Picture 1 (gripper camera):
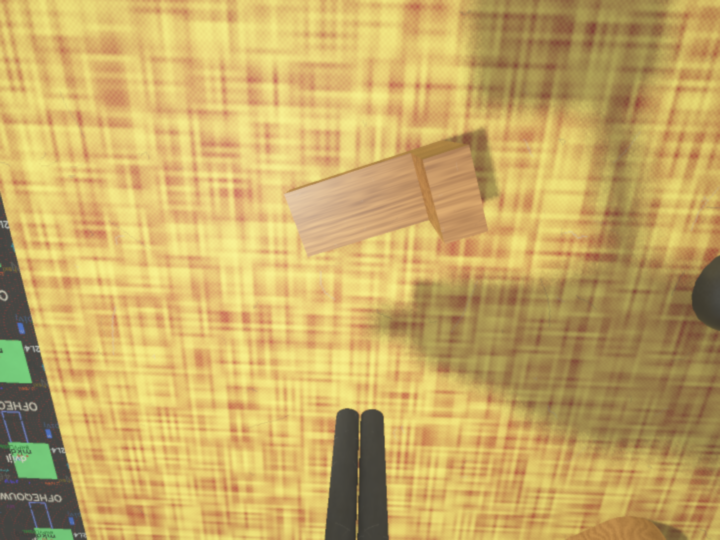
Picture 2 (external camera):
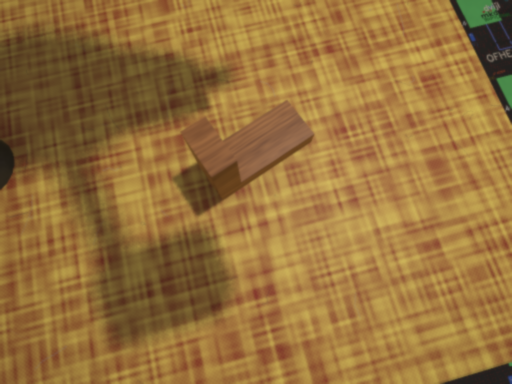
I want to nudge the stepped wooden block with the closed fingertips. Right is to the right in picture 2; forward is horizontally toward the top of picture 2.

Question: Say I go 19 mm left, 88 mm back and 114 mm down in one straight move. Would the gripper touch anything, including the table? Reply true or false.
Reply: true
